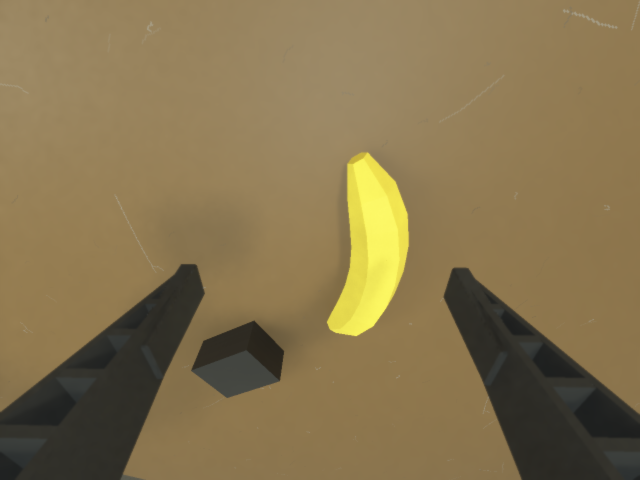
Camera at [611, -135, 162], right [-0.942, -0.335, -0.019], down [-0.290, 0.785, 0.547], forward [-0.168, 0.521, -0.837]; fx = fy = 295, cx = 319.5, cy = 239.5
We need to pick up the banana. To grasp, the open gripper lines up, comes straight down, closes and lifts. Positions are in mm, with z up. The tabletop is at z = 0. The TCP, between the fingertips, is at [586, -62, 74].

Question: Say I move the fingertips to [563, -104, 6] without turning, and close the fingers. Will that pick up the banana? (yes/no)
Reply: no
